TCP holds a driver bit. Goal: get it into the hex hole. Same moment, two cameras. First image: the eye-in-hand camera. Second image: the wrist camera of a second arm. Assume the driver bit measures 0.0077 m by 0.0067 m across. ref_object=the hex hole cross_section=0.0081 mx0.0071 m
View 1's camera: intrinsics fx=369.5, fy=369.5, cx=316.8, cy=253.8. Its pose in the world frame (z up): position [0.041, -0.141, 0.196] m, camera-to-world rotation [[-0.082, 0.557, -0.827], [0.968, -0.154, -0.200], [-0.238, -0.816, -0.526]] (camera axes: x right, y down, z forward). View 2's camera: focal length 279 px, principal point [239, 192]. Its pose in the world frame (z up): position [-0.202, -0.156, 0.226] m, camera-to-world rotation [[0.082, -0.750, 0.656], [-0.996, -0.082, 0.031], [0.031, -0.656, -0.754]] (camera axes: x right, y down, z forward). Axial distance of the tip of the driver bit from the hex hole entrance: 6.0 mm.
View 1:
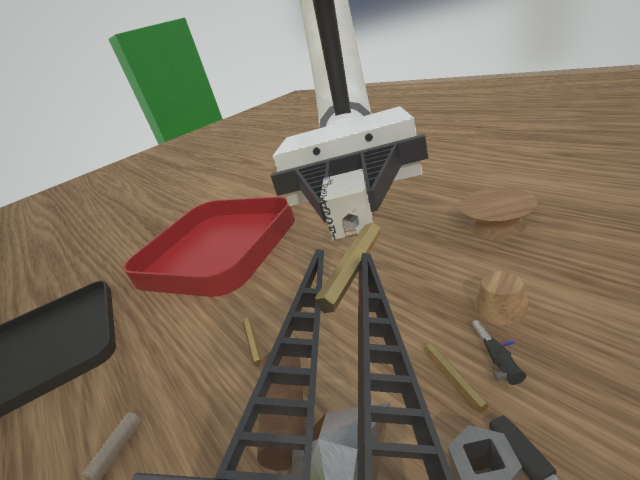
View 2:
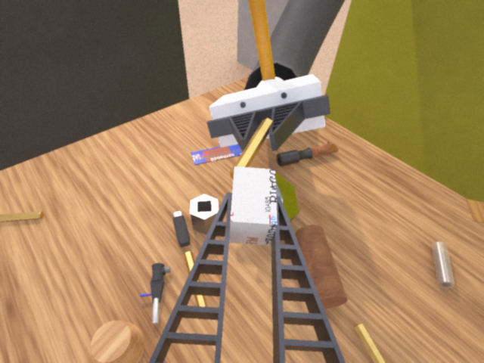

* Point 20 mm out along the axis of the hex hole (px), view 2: [252, 154]
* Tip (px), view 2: [235, 176]
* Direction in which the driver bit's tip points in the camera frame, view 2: [-0.41, 0.72, -0.56]
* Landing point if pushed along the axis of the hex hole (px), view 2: [234, 185]

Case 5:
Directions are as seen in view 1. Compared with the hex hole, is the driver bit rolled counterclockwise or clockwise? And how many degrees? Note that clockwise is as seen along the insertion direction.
Clockwise, 17°

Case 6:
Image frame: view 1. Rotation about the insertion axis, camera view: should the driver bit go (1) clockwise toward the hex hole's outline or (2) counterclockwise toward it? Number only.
2

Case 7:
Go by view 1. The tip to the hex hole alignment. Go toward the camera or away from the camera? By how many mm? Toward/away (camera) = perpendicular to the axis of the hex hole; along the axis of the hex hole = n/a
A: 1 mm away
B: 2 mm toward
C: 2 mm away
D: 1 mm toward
B

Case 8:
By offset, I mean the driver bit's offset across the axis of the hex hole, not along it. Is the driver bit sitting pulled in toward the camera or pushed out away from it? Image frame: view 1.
Pushed out away from the camera, 2 mm.
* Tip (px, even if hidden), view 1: [372, 229]
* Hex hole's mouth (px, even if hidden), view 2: [251, 182]
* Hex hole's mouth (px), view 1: [350, 221]
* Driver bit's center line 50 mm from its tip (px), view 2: [267, 123]

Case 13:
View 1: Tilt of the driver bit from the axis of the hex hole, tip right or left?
Right
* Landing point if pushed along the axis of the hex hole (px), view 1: [371, 224]
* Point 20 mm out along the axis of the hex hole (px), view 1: [351, 241]

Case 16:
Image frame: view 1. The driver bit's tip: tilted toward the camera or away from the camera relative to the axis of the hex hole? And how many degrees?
Toward, 4°

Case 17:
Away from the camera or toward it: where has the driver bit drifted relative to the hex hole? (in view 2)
Away from it
